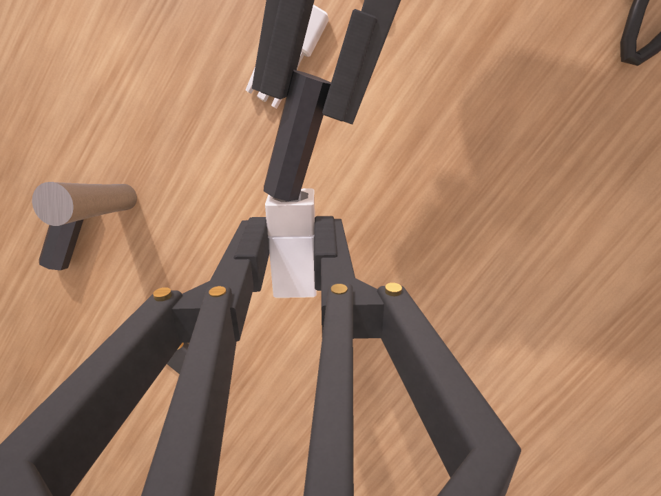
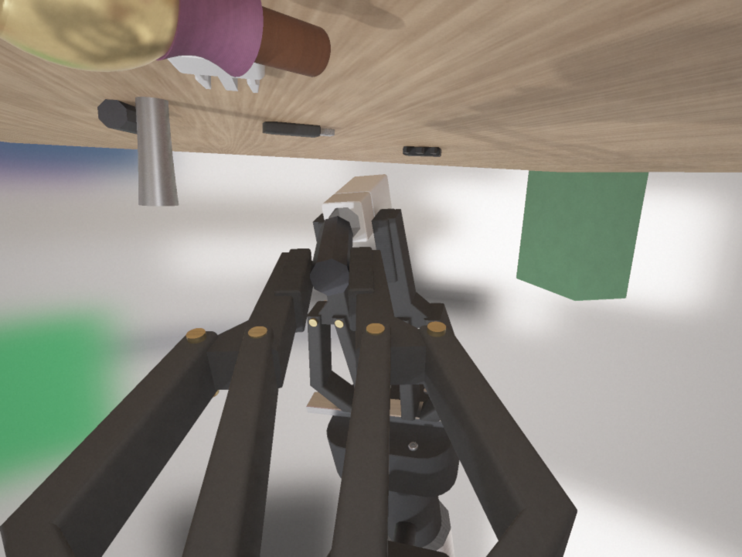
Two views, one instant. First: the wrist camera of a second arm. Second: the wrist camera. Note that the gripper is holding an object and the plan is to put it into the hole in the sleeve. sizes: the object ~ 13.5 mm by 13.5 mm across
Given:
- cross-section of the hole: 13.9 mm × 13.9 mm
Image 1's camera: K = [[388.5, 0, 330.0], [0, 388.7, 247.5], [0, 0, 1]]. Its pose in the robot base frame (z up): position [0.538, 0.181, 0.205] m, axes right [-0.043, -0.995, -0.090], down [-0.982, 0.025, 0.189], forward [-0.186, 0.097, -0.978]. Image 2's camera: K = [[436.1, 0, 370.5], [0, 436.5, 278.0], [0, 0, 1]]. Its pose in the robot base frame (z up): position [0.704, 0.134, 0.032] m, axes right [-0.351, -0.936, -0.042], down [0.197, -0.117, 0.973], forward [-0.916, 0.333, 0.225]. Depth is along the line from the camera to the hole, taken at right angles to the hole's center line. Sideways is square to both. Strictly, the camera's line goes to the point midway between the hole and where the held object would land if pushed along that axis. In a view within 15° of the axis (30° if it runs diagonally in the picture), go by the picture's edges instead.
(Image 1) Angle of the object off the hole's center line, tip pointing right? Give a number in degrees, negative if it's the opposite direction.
-18

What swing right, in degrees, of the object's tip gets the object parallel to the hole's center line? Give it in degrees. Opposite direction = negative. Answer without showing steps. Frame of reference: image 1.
18

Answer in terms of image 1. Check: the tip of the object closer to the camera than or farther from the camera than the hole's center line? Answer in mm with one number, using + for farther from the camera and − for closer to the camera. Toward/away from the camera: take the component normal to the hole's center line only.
-2.6

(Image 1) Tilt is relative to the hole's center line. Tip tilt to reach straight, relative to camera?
3° toward the camera.
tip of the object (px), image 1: [280, 192]
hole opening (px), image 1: [290, 196]
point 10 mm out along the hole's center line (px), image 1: [289, 171]
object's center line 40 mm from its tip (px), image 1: [310, 86]
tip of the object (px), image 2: [336, 231]
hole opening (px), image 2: [344, 222]
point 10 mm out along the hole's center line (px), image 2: [336, 231]
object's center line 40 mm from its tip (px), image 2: [330, 273]
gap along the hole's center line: 2.4 mm
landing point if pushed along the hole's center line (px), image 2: [338, 229]
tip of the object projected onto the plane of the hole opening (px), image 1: [281, 198]
